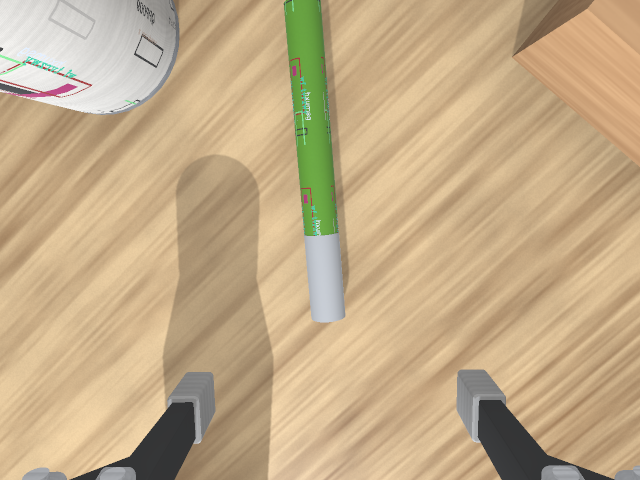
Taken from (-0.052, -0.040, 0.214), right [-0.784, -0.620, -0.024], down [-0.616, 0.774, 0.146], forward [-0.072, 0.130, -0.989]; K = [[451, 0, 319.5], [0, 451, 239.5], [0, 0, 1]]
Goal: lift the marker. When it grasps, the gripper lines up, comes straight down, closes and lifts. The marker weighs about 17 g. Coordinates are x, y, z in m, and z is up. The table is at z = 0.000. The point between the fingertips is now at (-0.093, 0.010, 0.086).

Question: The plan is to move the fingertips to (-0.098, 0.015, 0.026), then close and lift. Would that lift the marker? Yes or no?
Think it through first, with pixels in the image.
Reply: Open fingertips: (252, 339) and (419, 337)
Their height above the table: 0.026 m
Way in: clear.
Between the pads: nothing. They close 0.010 m short of it.
Answer: No

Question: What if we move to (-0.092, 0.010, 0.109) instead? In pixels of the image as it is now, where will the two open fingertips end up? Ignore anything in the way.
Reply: (187, 433) and (477, 431)
